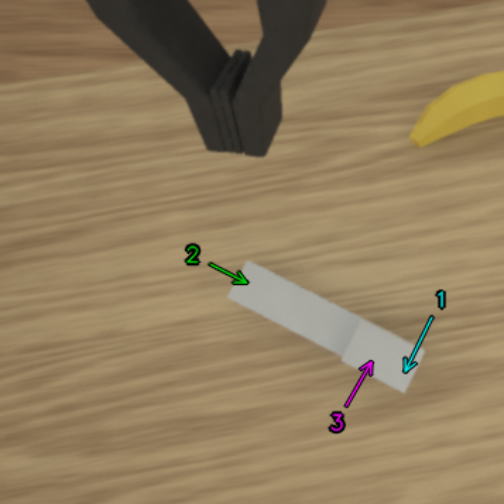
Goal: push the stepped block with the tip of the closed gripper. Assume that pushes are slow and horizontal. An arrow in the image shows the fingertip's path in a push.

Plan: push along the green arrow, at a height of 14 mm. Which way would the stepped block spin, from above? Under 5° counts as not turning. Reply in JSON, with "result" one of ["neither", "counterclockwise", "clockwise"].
{"result": "neither"}
